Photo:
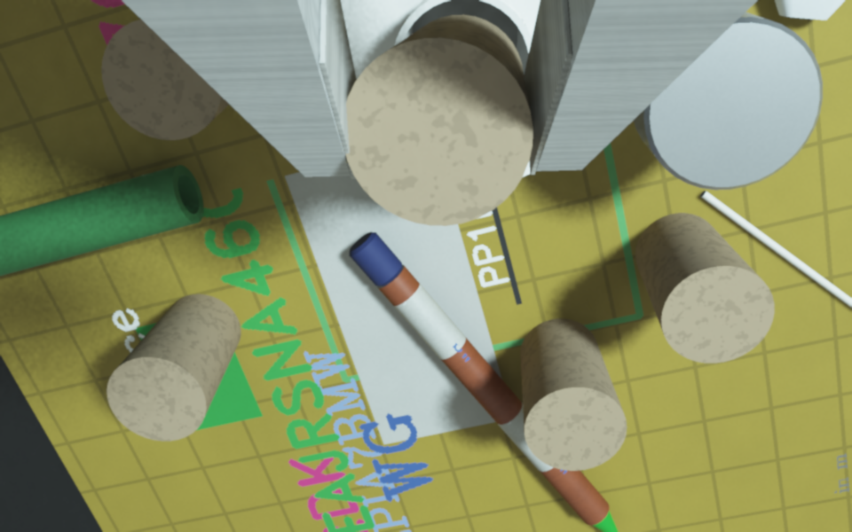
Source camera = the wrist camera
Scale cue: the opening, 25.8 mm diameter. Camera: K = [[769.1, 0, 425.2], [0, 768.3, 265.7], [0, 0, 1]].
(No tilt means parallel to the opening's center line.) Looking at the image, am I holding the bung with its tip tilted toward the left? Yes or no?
No
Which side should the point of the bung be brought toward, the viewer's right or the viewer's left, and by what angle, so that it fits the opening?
The viewer's left, 4°
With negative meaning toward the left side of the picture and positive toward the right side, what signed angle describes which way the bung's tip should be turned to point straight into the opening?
-4°
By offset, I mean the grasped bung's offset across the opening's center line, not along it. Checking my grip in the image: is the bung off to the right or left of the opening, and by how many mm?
Left, 0.7 mm
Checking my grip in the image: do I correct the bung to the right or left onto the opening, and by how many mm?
Right, 0.7 mm
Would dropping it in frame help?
No
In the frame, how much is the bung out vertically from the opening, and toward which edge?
1.0 mm, toward the bottom edge
